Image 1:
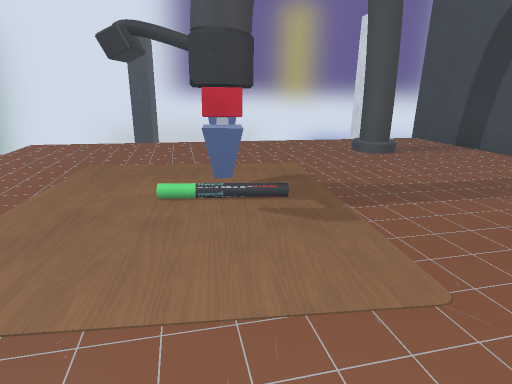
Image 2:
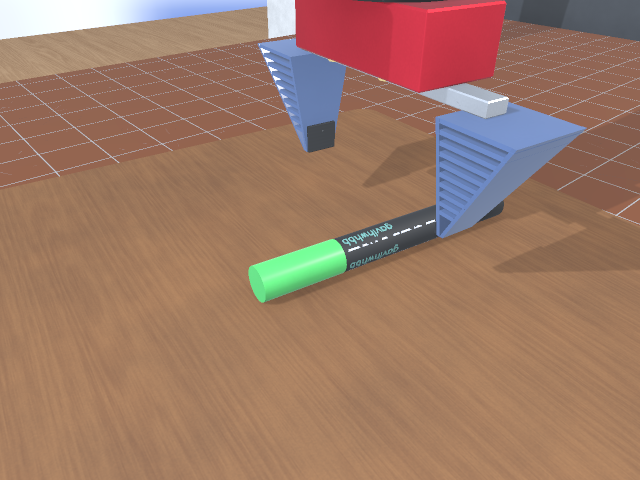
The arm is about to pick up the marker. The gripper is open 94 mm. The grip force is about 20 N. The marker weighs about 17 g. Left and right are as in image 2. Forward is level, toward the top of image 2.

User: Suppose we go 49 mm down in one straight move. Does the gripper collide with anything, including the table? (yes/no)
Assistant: yes
